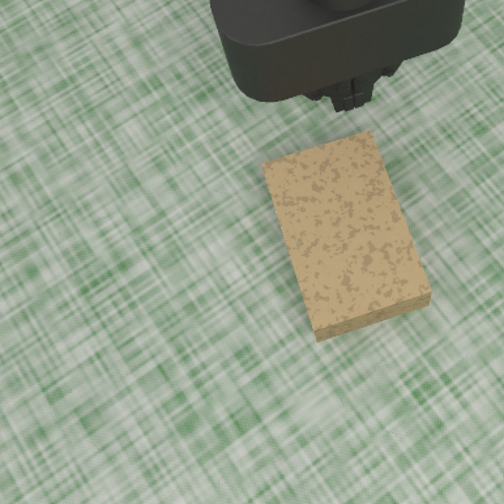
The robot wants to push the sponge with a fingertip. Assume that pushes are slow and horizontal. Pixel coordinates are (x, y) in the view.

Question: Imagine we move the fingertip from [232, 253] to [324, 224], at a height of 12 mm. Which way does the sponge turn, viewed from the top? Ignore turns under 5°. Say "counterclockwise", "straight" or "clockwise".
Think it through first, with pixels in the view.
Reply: In the view, it goes mostly right.
The center of mass is at [344, 234].
The push's line passes above the center of mass.
Pushing right, above the center of mass, turns it clockwise.
Answer: clockwise
